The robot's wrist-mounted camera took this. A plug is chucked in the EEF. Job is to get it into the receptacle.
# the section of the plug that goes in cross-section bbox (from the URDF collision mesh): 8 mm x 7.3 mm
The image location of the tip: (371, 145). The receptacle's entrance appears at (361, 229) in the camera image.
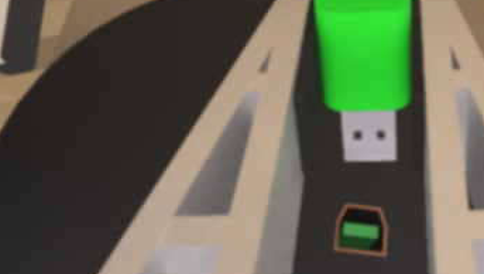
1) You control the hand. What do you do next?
Swing the plug's tail end 15 degrees right and 22 degrees down in the image, pivoting on its tip. Shift the plug 4.3 mm right and 5.5 mm down in the image. Then guide it straight in.
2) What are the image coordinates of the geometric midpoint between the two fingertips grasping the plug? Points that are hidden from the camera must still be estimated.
(367, 29)
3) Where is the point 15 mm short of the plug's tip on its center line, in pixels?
(367, 72)
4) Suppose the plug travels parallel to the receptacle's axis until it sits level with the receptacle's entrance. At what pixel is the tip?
(340, 198)
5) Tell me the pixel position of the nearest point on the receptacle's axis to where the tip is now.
(396, 181)
